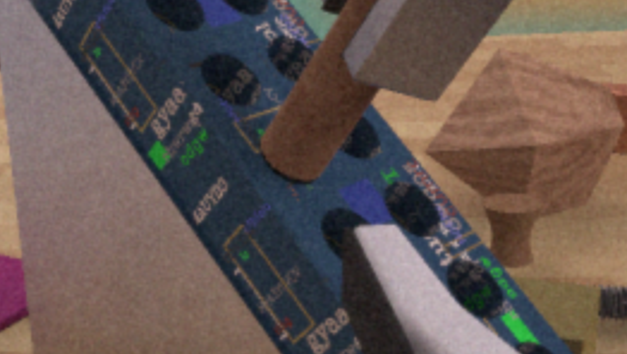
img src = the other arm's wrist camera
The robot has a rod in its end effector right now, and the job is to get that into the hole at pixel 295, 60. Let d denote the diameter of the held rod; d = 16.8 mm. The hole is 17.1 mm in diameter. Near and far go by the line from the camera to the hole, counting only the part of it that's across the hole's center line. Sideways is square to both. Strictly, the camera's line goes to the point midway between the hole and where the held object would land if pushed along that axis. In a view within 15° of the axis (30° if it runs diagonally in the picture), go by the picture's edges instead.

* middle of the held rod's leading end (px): (289, 158)
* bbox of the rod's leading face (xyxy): [263, 138, 315, 179]
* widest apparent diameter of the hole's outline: 64 px
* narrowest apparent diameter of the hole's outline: 38 px
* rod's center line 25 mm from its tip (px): (340, 81)
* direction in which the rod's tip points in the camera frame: [-0.38, 0.66, 0.64]
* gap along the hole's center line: 1.2 mm

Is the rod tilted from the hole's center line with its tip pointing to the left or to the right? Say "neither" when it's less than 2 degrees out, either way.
right

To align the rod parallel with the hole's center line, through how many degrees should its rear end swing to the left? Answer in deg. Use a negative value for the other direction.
-6

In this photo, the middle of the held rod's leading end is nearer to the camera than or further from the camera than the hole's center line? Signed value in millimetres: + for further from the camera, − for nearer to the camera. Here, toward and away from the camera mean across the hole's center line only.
-34.9

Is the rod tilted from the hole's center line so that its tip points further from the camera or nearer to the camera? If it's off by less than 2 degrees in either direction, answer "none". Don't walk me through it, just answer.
nearer

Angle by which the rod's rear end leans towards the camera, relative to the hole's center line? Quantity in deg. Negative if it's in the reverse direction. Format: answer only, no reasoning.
-6
